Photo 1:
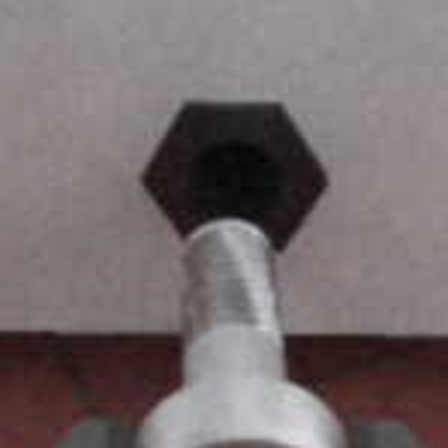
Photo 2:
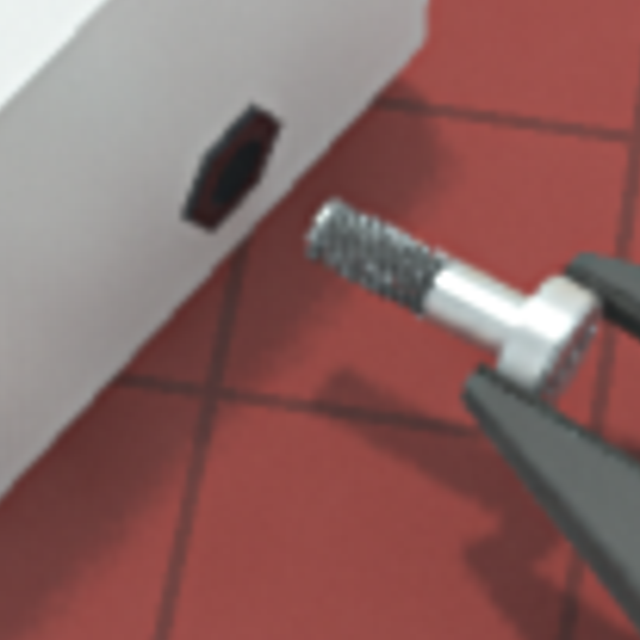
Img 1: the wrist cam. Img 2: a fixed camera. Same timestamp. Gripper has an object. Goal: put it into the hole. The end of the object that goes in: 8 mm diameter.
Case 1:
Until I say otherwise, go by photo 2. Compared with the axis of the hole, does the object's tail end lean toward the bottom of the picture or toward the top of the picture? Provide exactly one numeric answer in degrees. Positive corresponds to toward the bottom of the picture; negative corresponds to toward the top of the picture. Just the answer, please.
-5
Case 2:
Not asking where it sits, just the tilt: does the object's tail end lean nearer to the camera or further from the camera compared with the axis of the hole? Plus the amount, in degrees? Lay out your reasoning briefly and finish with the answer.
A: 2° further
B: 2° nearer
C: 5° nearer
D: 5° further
If it were straight, the object would be seen about 72° from end-on
It's seen about 74° from end-on
Its tail end leans 74 - 72 = 2° further from the camera, so its tip points nearer to the camera
Answer: A
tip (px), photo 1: (227,257)
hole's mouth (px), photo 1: (234,183)
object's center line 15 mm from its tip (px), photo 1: (233,361)
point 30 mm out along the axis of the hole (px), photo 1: (214,380)
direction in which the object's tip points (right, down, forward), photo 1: [-0.13, -0.59, 0.80]
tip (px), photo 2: (322,228)
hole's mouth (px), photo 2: (237,172)
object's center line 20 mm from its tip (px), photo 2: (475,308)
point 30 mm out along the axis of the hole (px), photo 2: (450,308)
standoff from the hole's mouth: 12.2 mm
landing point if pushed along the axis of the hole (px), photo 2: (236,173)
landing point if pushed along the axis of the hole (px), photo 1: (234,186)
